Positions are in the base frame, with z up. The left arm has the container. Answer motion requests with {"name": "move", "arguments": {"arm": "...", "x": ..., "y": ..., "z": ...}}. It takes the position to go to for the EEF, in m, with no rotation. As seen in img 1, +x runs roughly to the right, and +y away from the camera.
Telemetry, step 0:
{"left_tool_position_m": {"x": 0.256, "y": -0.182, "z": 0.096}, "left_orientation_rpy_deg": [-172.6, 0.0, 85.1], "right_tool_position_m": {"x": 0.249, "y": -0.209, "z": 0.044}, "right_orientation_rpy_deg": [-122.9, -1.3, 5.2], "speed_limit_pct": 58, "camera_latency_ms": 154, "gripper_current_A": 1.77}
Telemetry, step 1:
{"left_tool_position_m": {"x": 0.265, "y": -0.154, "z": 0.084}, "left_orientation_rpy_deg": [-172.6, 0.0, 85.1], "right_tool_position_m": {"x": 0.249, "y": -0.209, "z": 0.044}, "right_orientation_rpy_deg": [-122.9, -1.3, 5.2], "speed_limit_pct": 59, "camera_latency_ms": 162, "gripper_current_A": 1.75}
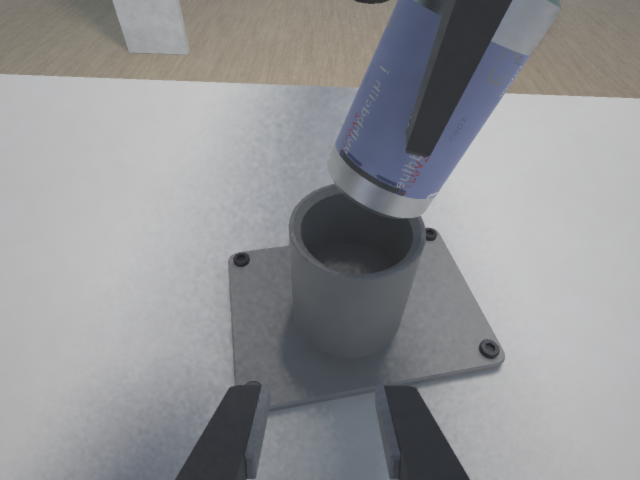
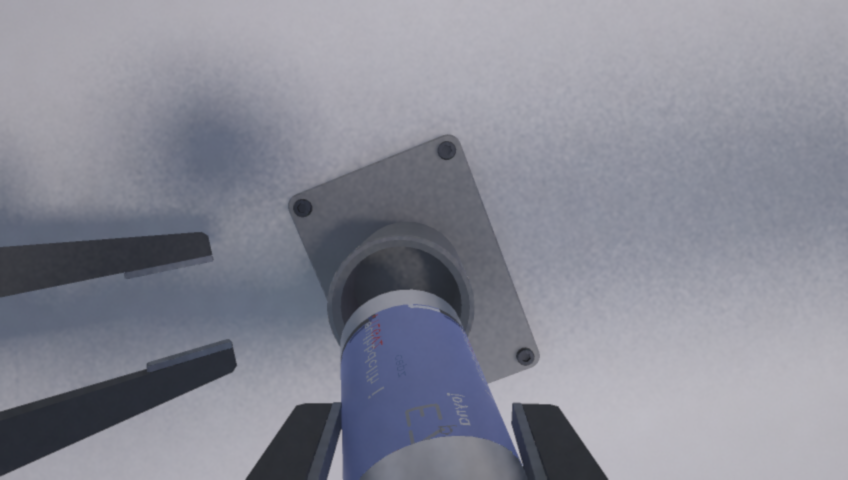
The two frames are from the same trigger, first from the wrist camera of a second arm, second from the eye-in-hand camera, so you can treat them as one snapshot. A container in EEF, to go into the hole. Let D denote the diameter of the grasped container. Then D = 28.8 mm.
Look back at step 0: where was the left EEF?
{"x": 0.256, "y": -0.182, "z": 0.096}
